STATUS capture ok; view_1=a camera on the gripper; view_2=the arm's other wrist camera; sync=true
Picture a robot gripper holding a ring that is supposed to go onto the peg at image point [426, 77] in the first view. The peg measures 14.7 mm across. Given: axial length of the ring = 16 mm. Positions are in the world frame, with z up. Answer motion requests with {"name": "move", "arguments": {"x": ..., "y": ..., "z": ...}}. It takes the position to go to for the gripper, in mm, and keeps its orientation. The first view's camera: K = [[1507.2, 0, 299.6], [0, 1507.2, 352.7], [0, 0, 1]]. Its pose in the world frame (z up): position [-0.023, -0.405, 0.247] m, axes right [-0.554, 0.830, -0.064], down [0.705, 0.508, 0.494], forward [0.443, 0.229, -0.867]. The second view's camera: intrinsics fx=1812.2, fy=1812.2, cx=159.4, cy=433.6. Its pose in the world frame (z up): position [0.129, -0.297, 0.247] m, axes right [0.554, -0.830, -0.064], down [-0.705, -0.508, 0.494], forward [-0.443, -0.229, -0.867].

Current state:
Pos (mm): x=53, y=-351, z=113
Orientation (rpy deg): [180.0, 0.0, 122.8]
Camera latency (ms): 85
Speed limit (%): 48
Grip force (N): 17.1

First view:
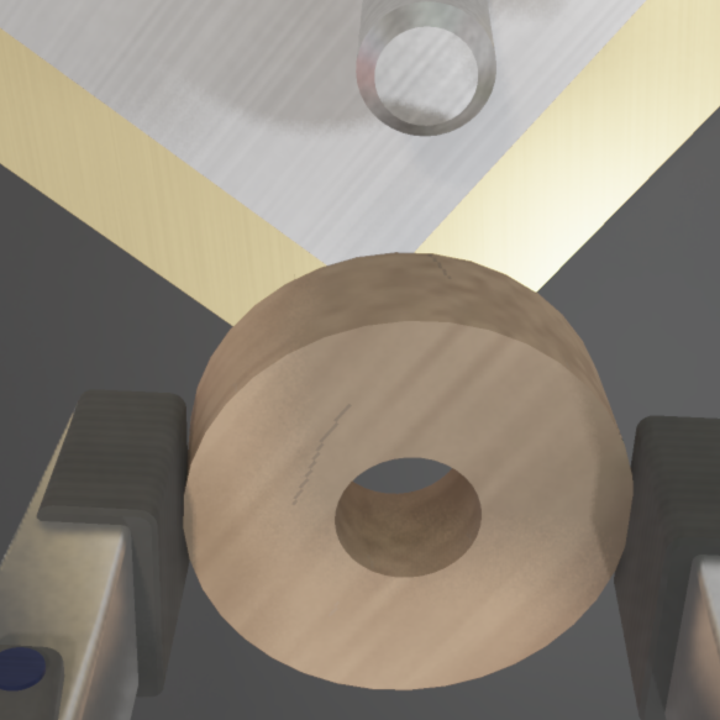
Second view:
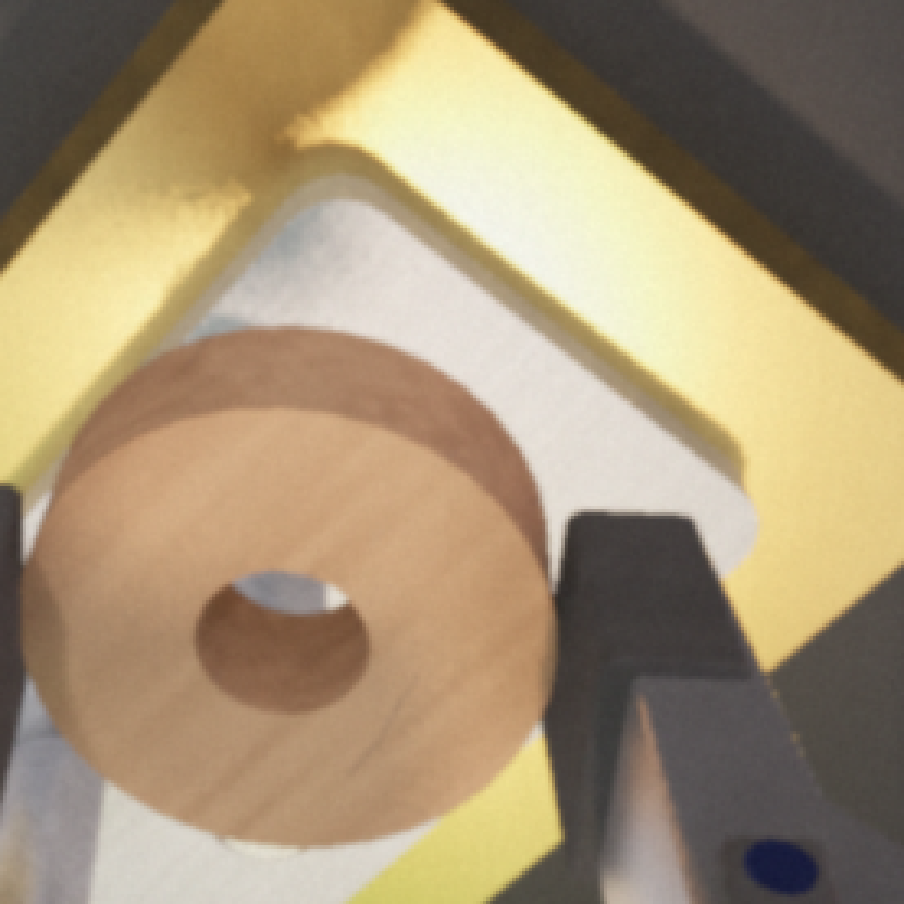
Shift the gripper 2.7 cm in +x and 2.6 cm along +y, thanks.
{"name": "move", "arguments": {"x": 80, "y": -325, "z": 113}}
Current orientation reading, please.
[180.0, 0.0, 122.8]
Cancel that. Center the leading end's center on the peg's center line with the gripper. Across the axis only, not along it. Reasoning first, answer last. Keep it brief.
Now at x=53, y=-351, z=113
Move by x=-34, y=-21, z=0
x: 53 - 34 = 19
y: -351 - 21 = -372
z: 113 + 0 = 113
=> {"name": "move", "arguments": {"x": 19, "y": -372, "z": 113}}
